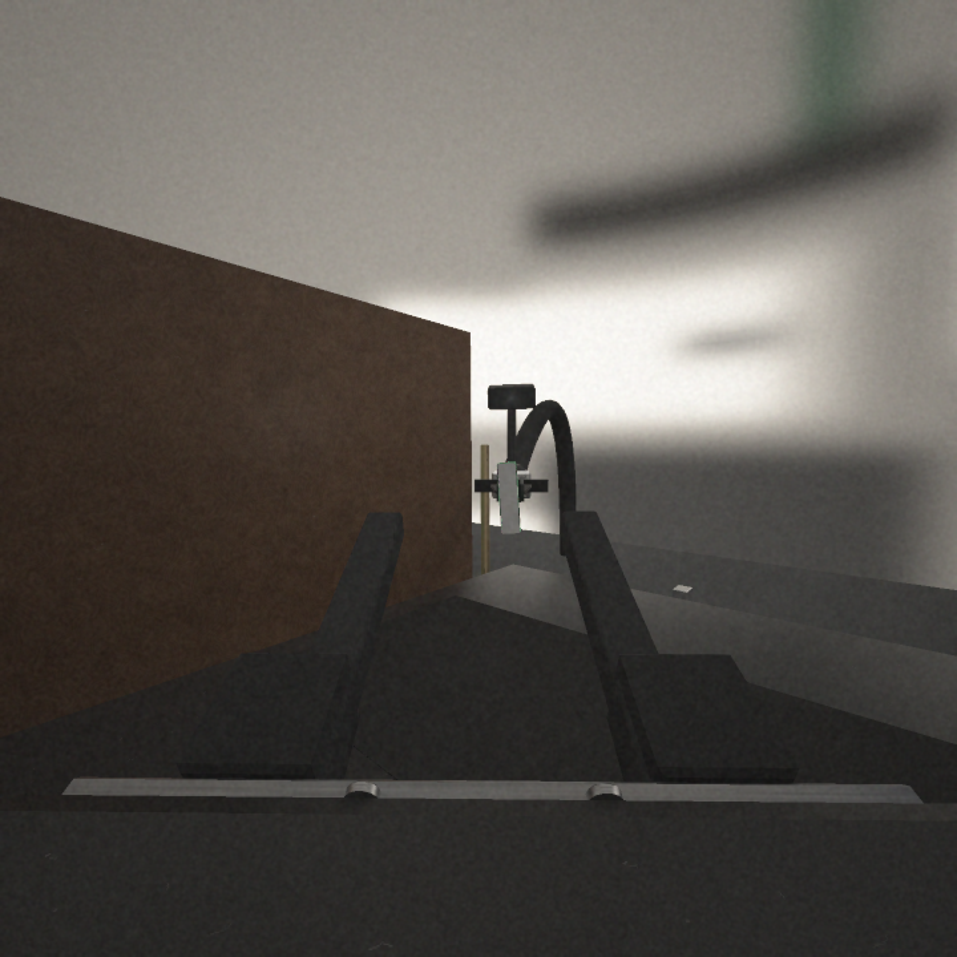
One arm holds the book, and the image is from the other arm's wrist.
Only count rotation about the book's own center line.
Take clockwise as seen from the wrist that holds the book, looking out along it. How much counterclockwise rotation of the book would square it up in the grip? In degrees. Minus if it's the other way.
4
